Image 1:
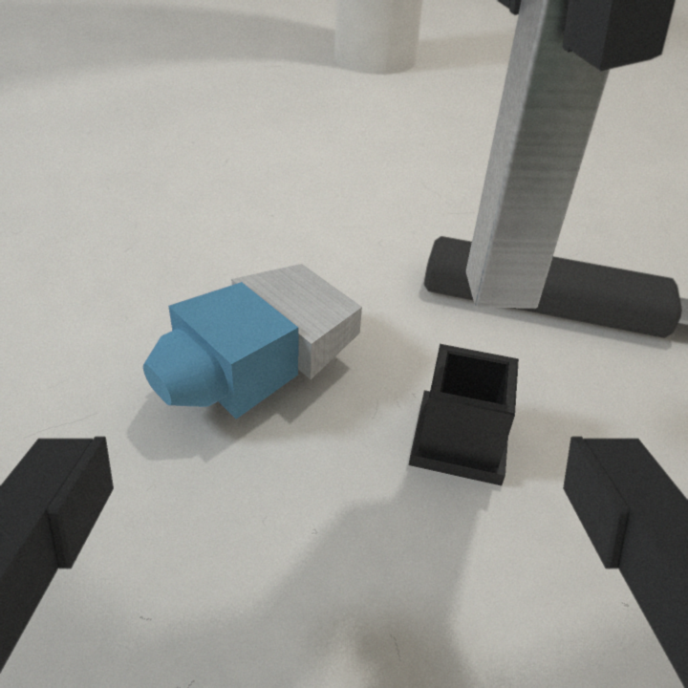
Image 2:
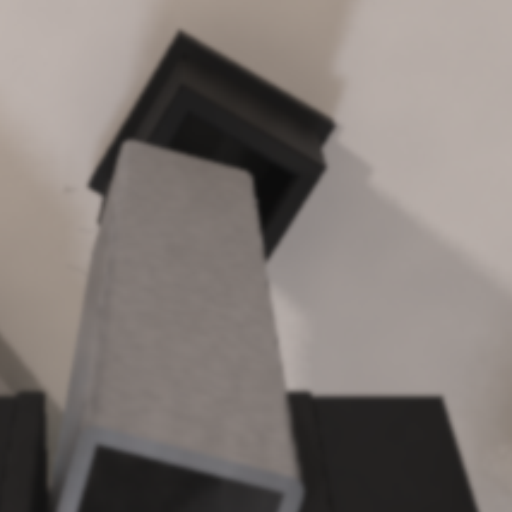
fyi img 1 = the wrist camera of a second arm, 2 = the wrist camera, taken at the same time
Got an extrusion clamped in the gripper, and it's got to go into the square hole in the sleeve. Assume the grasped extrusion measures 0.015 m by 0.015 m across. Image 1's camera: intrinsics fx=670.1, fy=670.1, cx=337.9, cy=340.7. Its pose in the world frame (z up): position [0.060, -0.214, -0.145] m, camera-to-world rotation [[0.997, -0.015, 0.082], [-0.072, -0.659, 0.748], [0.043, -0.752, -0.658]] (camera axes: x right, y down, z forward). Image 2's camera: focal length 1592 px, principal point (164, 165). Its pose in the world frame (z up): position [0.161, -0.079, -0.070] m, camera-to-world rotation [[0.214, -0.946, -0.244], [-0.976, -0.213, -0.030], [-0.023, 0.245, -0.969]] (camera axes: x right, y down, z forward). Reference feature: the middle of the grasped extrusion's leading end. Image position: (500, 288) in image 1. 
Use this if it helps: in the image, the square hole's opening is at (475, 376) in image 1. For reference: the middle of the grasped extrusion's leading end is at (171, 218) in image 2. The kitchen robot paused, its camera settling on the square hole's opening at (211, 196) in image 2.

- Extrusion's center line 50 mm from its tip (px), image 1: (553, 81)
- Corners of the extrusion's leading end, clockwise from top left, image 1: (465, 269), (524, 270), (538, 308), (475, 307)
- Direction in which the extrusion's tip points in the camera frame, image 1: [-0.04, 0.74, 0.67]
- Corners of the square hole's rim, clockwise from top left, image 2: (190, 115), (294, 176), (232, 275), (128, 216)
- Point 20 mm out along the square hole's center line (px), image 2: (212, 242)
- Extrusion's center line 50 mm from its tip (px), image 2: (167, 393)
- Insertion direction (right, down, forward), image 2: [0.02, -0.24, 0.97]
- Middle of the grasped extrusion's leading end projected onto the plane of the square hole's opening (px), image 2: (174, 164)
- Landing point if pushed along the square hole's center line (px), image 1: (482, 362)

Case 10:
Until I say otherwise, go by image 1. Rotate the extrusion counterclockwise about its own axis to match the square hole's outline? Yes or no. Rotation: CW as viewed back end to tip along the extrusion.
No

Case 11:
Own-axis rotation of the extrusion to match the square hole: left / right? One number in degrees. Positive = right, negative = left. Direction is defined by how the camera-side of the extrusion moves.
-15

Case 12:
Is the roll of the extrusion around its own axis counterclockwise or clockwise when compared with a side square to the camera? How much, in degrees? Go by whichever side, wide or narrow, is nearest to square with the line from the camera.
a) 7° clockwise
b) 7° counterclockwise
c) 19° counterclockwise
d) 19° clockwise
c

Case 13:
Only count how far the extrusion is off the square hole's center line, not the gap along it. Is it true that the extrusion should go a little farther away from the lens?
No

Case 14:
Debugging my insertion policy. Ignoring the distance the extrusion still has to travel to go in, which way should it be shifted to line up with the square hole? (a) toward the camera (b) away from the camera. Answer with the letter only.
a

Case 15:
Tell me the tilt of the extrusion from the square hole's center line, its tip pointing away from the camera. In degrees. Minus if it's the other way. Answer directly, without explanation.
1
